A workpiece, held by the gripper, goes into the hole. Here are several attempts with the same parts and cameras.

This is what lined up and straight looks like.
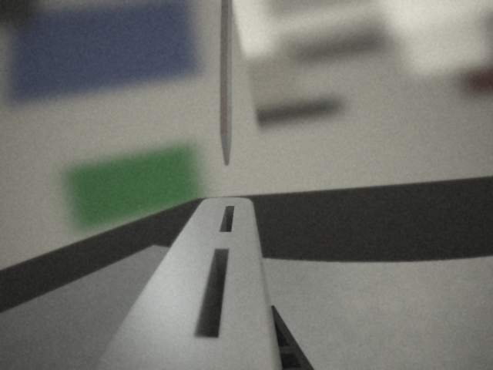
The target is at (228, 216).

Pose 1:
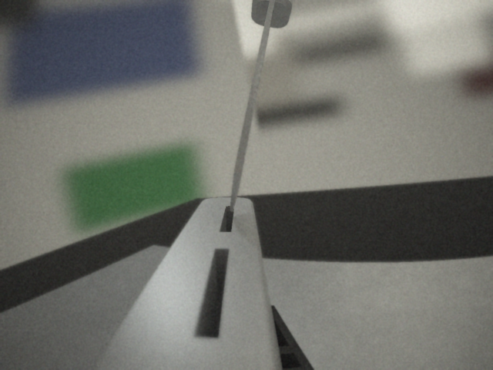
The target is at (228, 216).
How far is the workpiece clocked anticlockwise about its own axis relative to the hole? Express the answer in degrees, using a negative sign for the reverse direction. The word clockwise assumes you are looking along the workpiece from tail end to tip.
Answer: 0
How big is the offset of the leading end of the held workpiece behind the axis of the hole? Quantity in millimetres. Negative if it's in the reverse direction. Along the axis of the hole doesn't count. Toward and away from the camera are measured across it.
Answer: -2.9
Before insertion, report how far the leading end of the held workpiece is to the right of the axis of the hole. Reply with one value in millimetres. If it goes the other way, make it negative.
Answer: 1.0
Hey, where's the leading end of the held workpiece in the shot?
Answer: (231, 210)
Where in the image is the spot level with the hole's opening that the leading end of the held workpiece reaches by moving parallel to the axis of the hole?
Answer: (231, 219)

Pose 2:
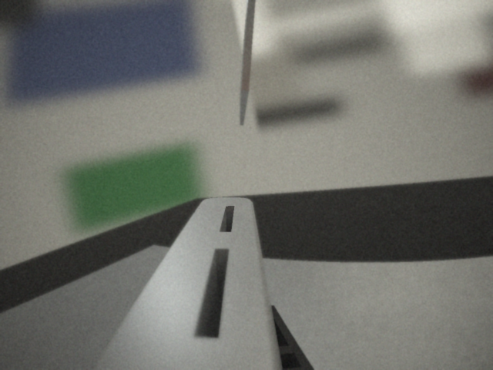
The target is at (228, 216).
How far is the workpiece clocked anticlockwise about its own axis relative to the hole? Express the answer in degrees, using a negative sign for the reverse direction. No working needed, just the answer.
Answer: 2
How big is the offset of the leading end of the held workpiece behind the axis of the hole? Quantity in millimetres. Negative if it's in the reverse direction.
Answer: -2.3
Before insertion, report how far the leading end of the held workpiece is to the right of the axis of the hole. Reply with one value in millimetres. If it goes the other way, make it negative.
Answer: 3.9
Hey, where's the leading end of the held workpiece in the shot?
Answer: (241, 124)
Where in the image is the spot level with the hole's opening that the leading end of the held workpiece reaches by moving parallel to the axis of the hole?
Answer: (242, 218)

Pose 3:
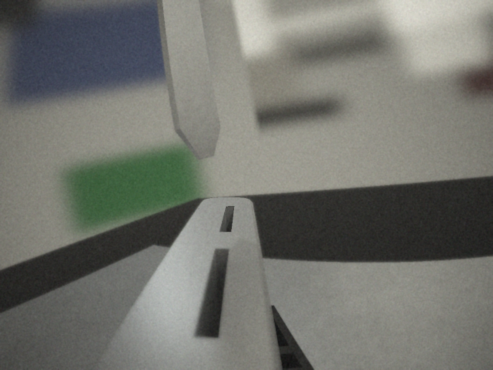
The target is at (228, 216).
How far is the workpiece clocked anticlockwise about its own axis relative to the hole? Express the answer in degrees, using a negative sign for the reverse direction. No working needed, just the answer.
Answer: -17
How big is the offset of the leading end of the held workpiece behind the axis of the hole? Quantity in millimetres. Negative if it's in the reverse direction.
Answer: -0.1
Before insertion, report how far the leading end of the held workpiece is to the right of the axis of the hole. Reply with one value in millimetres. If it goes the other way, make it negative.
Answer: -5.6
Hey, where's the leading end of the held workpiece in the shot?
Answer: (206, 158)
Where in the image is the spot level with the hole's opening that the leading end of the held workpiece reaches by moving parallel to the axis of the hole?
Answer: (208, 217)

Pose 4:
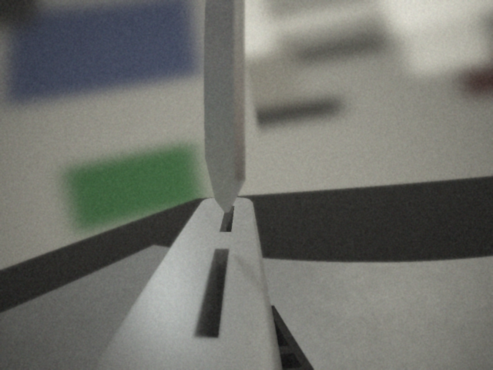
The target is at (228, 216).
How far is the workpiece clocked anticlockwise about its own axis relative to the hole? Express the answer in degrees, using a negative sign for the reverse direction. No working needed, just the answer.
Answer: 19
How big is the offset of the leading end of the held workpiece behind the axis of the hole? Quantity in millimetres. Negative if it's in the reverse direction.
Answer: -18.9
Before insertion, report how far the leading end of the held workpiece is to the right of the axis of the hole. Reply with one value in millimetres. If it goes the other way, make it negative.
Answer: -1.5
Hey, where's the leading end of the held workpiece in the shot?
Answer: (221, 205)
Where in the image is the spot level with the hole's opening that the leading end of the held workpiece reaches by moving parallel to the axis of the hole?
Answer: (222, 241)

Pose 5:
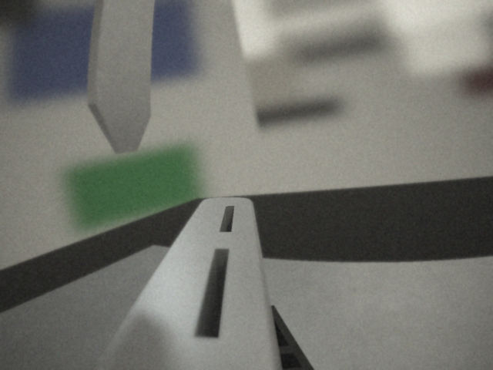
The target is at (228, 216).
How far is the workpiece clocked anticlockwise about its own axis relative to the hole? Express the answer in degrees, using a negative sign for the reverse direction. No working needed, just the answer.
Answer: 0
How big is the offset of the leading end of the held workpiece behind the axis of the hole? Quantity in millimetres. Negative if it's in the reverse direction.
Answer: -18.6
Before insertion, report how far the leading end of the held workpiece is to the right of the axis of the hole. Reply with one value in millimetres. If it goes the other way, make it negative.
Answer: -22.9
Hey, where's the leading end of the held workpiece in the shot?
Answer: (127, 152)
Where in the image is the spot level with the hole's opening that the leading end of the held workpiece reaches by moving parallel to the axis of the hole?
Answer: (135, 246)

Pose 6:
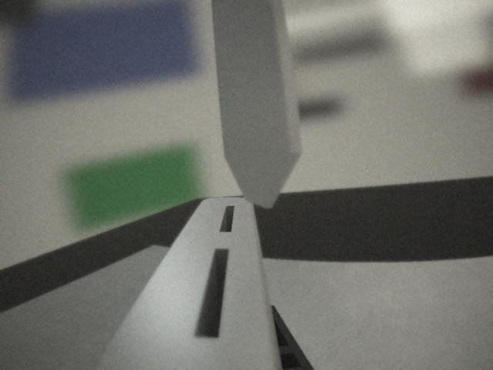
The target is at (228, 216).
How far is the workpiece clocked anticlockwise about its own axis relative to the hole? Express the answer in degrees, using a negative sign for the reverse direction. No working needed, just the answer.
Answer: 22
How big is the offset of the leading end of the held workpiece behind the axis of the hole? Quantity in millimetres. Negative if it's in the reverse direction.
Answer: -28.8
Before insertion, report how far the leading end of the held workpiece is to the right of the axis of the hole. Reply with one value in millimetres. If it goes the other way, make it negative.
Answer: 6.1
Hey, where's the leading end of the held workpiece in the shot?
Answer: (257, 203)
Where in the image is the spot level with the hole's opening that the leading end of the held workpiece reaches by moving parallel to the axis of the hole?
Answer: (257, 261)
